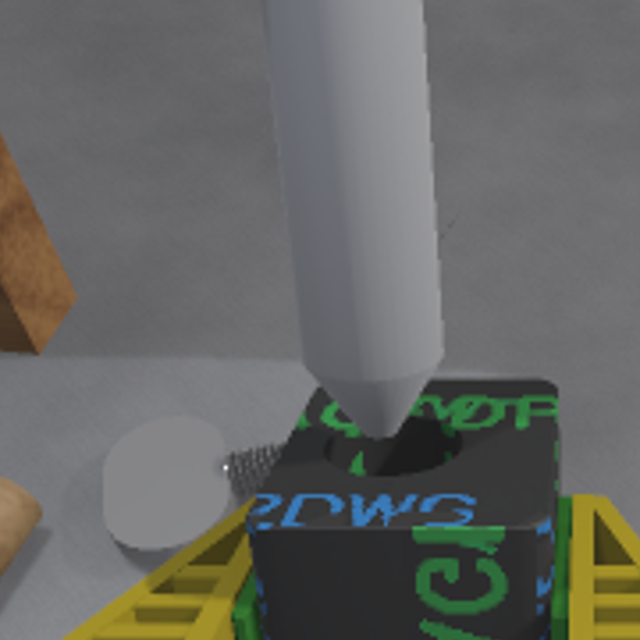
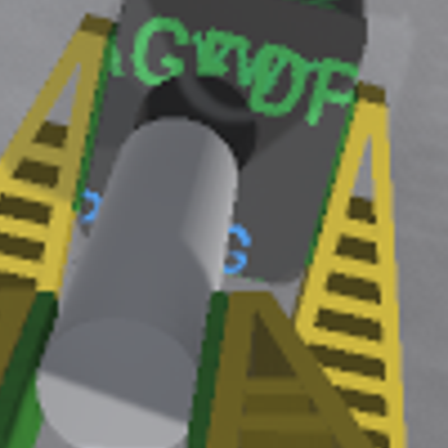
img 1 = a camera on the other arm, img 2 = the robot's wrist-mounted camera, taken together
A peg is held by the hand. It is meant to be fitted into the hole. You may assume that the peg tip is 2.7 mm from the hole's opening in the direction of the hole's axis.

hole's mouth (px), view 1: (394, 444)
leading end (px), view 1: (380, 431)
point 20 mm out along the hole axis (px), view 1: (380, 283)
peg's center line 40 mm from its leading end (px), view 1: (348, 75)
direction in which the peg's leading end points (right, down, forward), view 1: [0.00, 0.90, 0.44]
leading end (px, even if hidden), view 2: (183, 149)
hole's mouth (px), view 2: (196, 131)
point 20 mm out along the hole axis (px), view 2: (181, 188)
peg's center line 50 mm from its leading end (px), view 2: (137, 323)
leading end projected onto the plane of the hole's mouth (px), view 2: (185, 142)
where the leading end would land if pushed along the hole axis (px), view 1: (382, 451)

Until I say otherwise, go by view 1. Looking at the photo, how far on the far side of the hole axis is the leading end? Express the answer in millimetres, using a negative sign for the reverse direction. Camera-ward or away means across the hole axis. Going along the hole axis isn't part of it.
-1.7

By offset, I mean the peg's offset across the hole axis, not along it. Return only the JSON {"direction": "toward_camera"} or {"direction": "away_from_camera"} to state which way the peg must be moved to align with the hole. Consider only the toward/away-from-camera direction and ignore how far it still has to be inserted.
{"direction": "away_from_camera"}

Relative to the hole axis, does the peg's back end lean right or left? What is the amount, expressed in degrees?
0 deg

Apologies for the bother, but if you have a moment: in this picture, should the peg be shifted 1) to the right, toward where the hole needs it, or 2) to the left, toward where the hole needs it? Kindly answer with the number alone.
1

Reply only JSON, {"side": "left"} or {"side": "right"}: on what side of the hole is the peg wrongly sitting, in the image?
{"side": "left"}
